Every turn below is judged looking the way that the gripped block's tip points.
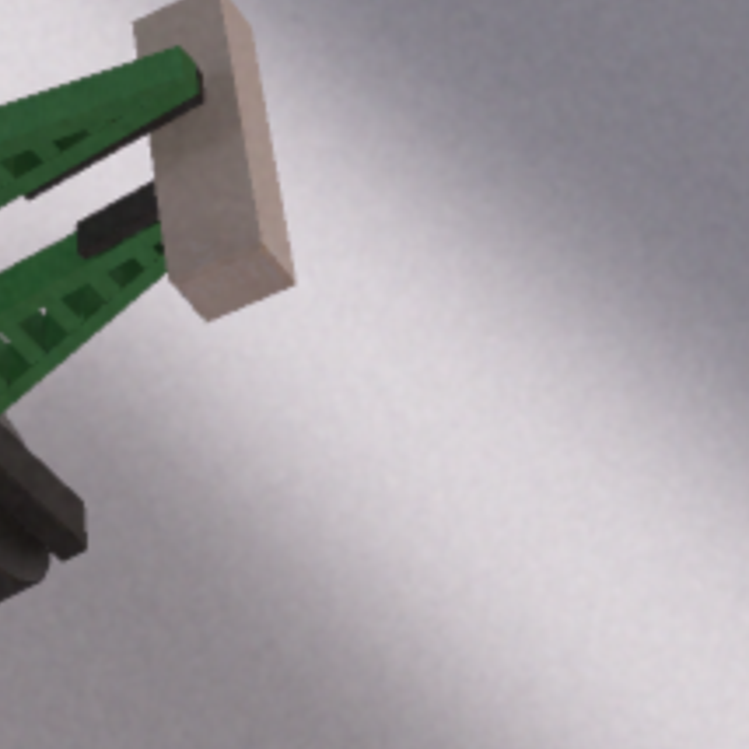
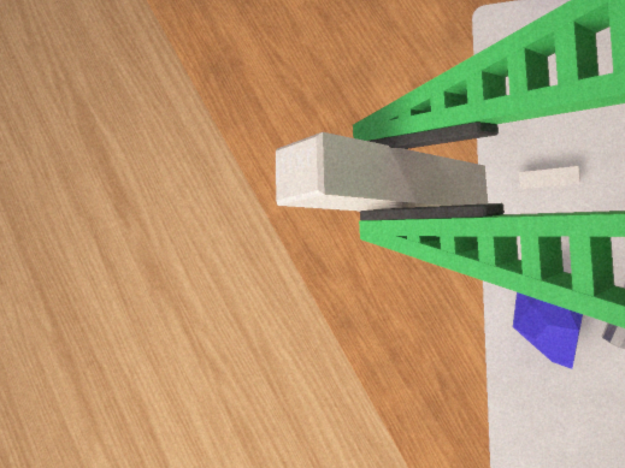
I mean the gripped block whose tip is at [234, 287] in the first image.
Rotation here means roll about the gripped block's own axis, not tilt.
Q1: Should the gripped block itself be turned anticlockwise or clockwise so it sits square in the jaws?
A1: Clockwise
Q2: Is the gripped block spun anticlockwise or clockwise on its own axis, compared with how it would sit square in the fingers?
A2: Anticlockwise
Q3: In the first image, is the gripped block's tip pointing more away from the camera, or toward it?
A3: Toward
